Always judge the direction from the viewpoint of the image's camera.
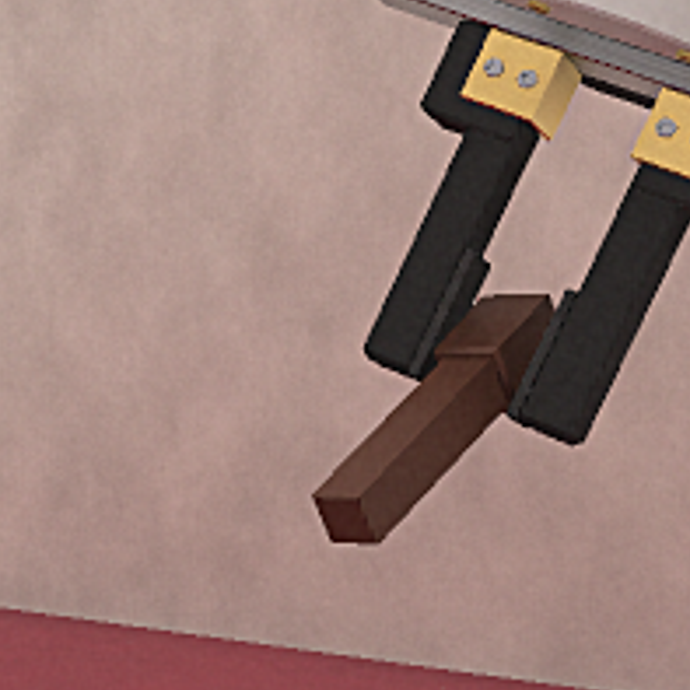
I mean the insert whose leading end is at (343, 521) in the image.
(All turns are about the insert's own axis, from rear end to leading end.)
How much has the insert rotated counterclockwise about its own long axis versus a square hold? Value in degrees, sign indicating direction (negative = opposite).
28
